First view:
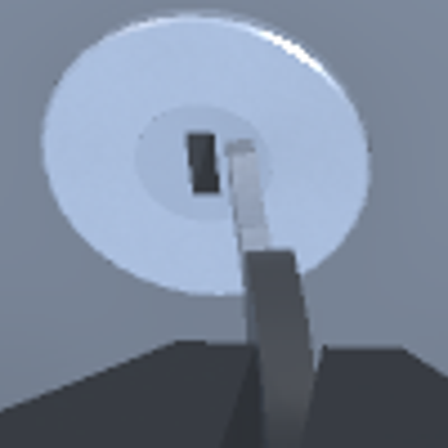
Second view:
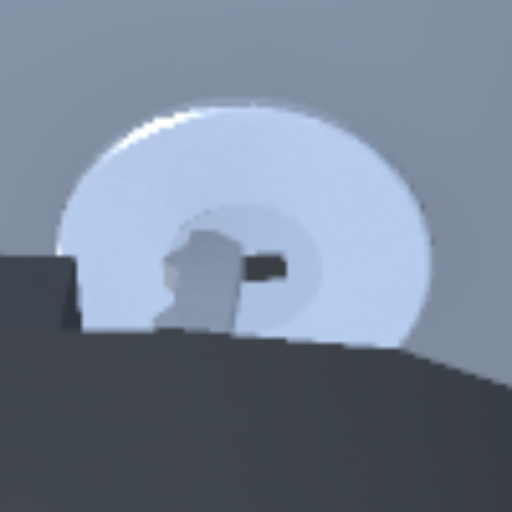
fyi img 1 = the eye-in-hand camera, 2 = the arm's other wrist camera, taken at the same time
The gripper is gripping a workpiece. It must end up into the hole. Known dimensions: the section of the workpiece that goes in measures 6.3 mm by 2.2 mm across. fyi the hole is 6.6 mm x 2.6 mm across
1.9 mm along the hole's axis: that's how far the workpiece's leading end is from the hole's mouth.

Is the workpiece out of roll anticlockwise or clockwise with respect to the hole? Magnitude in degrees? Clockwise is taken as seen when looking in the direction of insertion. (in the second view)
4° clockwise

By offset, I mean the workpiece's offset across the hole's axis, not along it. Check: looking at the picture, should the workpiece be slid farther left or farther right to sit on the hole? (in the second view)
Farther right

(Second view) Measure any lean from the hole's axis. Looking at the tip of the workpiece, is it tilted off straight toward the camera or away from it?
Away

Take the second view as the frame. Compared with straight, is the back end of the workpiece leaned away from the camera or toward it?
Toward the camera

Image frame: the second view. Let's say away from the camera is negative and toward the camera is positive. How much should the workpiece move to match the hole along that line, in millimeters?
-3.2 mm

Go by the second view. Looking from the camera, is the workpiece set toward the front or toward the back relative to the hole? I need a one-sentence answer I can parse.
It is set toward the front.
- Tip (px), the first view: (239, 149)
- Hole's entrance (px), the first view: (203, 163)
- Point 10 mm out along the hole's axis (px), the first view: (188, 219)
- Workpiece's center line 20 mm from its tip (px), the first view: (257, 261)
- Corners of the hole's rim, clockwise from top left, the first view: (185, 132), (213, 132), (221, 194), (193, 195)
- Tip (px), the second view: (205, 244)
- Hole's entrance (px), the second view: (244, 268)
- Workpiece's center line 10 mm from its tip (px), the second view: (194, 290)
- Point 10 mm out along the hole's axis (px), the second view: (240, 335)
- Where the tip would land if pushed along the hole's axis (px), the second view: (206, 232)
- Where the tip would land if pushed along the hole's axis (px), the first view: (242, 139)
